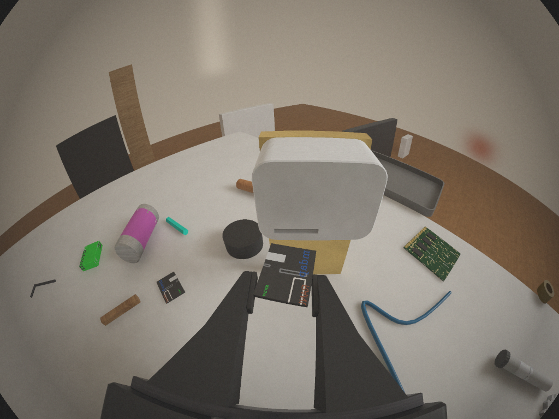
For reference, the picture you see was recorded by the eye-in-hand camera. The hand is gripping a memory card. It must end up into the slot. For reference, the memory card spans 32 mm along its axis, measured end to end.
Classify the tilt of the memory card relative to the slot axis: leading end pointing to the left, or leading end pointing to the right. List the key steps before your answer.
Leading end at (293, 248)
30 mm back along its center line: (281, 297)
If it were straight, that would be at (292, 299)
The difference has a component of 11.2 px to the left
At about 2.31 px/mm, that's 11.2 / 2.31 = 4.8 mm
Its back end leans asin(4.8 / 30) = 9° that way, so its leading end points to the right
So: Right
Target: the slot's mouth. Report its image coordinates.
(296, 231)
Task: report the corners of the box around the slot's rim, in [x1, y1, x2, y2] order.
[273, 228, 318, 233]
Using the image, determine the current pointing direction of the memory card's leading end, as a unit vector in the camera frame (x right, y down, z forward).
[0.22, -0.60, 0.77]
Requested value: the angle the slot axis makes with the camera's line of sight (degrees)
45
